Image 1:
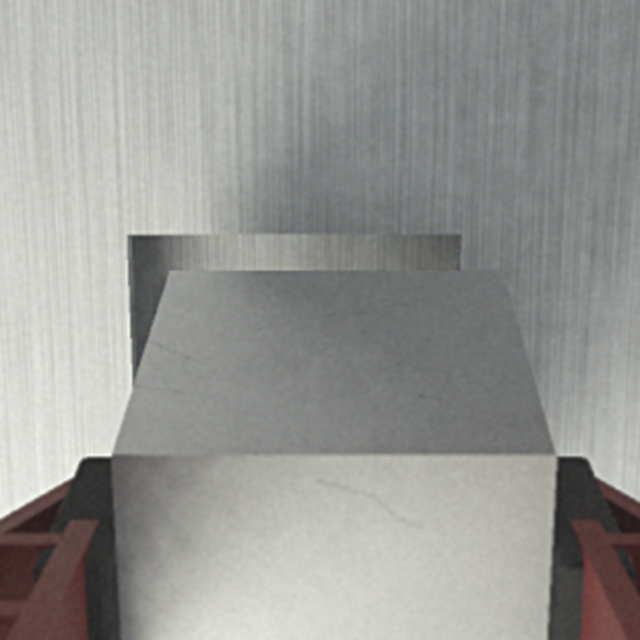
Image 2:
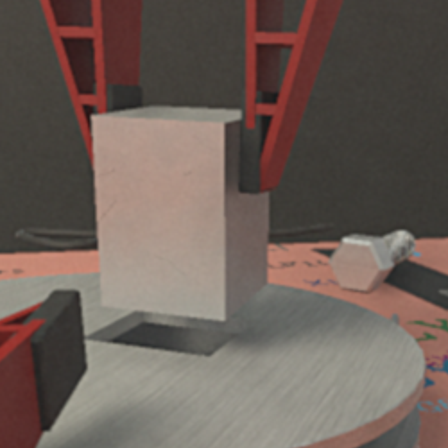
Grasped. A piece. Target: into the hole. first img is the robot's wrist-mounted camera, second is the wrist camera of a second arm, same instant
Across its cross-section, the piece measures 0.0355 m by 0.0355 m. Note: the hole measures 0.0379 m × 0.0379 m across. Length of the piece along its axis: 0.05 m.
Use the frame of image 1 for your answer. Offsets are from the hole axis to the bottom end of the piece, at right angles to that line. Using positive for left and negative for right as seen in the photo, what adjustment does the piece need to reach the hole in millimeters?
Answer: +4.8 mm
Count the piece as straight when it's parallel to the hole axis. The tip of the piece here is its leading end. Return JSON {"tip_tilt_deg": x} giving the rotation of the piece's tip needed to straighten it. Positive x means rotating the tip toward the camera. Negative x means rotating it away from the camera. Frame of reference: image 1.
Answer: {"tip_tilt_deg": -4}
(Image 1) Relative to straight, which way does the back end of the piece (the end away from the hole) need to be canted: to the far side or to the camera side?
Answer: Camera side
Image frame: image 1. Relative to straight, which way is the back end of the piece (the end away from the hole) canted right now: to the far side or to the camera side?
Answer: Far side
